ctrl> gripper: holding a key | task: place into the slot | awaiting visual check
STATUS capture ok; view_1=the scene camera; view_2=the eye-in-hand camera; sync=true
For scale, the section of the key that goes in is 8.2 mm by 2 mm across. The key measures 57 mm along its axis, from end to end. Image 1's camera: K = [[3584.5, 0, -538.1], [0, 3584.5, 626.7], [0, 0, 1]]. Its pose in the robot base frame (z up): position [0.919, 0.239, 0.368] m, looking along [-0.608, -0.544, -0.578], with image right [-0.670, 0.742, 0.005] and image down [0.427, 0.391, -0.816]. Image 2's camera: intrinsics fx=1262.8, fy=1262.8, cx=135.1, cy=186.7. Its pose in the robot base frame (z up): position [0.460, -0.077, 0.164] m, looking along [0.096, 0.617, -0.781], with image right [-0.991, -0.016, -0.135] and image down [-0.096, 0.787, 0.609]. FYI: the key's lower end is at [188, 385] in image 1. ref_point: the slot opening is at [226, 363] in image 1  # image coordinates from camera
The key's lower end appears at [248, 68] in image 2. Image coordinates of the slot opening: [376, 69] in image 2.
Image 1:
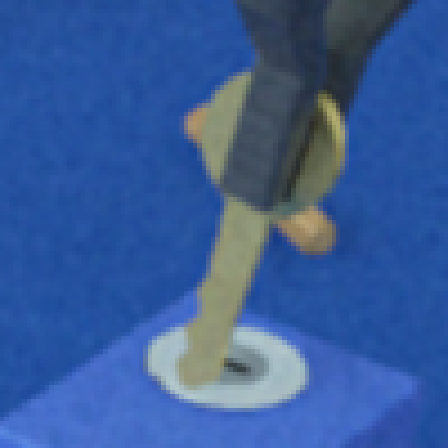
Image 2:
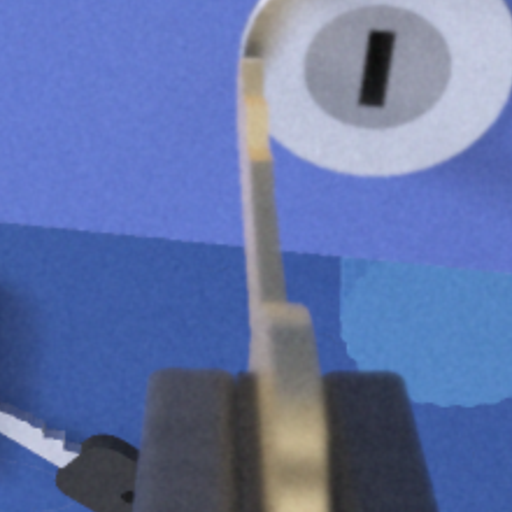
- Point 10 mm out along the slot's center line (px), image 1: [234, 311]
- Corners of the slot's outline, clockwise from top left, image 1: [199, 357], [208, 351], [253, 369], [244, 375]
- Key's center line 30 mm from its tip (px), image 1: [243, 227]
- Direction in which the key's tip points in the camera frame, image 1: [-0.18, 0.81, 0.56]
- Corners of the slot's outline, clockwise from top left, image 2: [369, 28], [396, 31], [384, 107], [357, 105]
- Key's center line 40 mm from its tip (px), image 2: [275, 409]
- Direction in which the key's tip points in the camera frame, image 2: [0.01, -0.71, 0.70]
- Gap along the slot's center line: 1.3 mm
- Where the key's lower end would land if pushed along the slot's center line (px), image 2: [249, 60]
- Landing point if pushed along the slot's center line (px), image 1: [187, 392]

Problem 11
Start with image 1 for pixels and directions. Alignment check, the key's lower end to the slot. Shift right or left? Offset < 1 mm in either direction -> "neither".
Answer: Right

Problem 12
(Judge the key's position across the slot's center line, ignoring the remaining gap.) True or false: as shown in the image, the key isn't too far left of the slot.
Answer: False

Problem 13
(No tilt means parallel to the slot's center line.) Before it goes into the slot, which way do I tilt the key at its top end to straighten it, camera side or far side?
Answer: Camera side

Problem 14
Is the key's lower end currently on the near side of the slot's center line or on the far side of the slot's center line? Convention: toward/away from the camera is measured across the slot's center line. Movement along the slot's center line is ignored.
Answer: Near side

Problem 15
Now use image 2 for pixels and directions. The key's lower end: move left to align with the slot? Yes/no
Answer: No

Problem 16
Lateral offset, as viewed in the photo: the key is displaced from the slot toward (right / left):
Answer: Left
